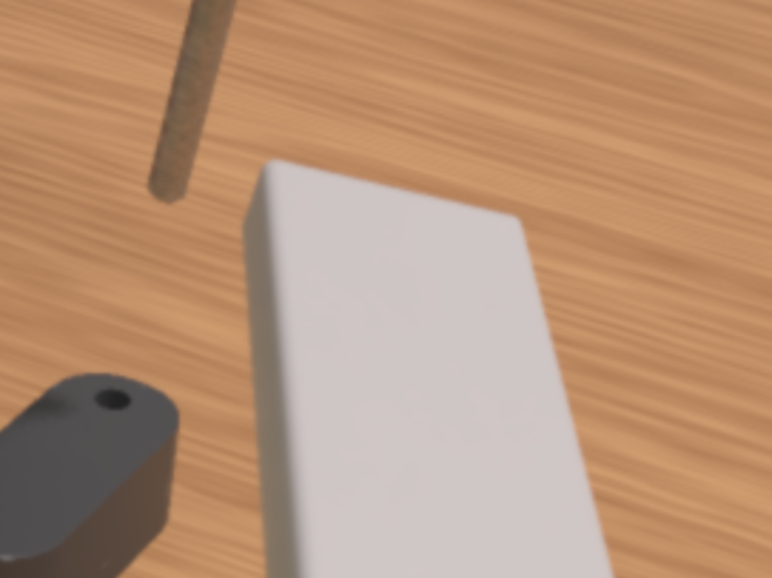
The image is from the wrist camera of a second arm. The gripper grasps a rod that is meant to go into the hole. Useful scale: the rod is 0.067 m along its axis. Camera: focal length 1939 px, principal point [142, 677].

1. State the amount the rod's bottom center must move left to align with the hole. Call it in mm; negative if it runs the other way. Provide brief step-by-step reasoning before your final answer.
Bottom at [165, 194], hole at [113, 399]
Gap along the axis ≈ 42.6 mm
Pushed straight in, it lands at [142, 417]
Its miss has a component of 31.2 px right
Scale that way ≈ 5.7 px/mm
Offset = 31.2 / 5.7 = 5.5 mm
Final answer: 5.5
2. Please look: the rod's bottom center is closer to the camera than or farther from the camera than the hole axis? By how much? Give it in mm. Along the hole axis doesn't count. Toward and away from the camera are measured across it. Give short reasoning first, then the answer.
Bottom at [165, 194], hole at [113, 399]
Gap along the axis ≈ 42.6 mm
Pushed straight in, it lands at [142, 417]
Its miss has a component of 14.6 px closer to the camera
Scale that way ≈ 3.15 px/mm
Offset = 14.6 / 3.15 = 4.6 mm
Final answer: Closer, 4.6 mm
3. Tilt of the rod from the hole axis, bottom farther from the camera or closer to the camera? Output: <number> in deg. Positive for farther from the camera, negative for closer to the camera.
6
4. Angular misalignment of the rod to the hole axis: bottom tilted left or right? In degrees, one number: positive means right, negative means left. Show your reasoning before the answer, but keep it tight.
Bottom at [165, 194]
30 mm back along its center line: [207, 25]
If it were straight, that would be at [183, 12]
The difference has a component of 25.6 px right
At about 6.68 px/mm, that's 25.6 / 6.68 = 3.8 mm
Its back end leans asin(3.8 / 30) = 7° that way, so its bottom points left
Final answer: -7
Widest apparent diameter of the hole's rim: 38 px
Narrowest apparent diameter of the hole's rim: 21 px
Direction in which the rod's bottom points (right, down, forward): [-0.21, 0.66, 0.72]
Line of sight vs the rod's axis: 57 degrees
